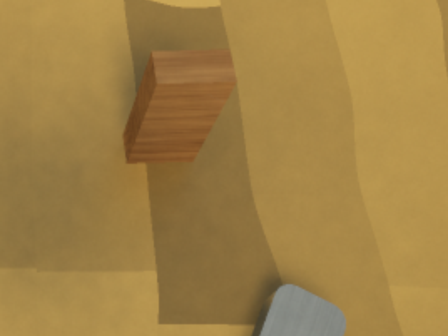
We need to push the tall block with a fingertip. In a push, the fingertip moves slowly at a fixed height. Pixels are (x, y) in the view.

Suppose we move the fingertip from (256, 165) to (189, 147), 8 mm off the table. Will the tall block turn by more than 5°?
No
